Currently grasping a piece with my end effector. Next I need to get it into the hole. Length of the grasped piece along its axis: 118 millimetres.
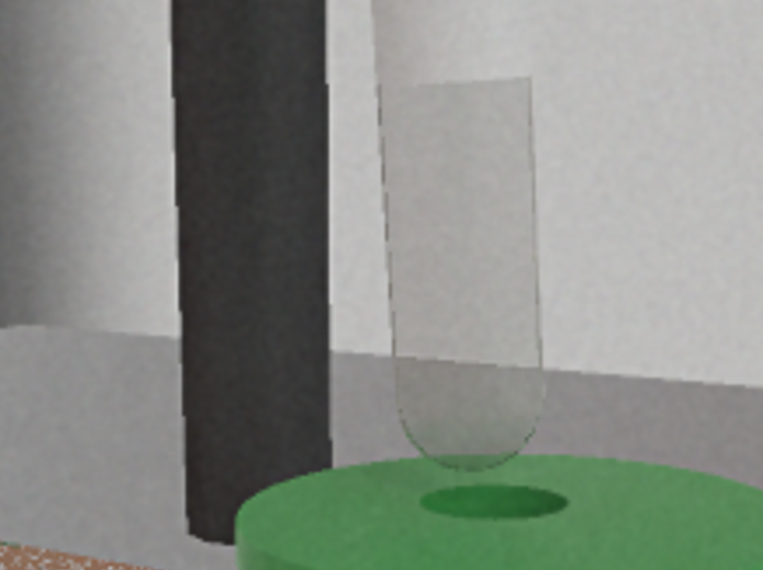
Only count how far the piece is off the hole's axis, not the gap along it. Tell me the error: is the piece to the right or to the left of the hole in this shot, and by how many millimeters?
To the left, 3.3 millimeters
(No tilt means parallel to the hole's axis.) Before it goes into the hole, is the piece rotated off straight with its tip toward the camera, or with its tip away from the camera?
It's rotated with its tip away from the camera.
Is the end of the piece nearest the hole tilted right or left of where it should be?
right
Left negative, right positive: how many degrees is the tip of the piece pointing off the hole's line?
3°
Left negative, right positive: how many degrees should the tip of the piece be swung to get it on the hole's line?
-3°
